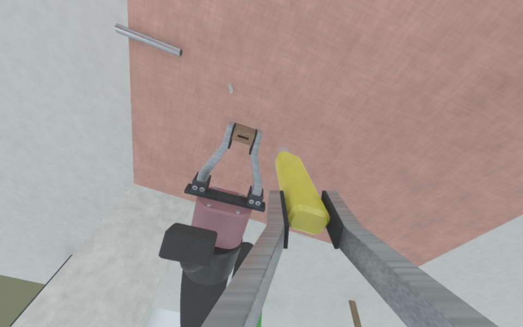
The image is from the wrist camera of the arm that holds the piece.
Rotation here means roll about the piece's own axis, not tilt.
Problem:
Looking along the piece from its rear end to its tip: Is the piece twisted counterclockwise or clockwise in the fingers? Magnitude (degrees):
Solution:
Clockwise, 21 degrees
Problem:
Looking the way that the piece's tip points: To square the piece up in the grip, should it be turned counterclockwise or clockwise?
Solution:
Counterclockwise
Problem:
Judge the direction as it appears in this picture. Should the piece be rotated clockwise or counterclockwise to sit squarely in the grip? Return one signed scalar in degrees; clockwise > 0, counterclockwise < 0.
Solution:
-21
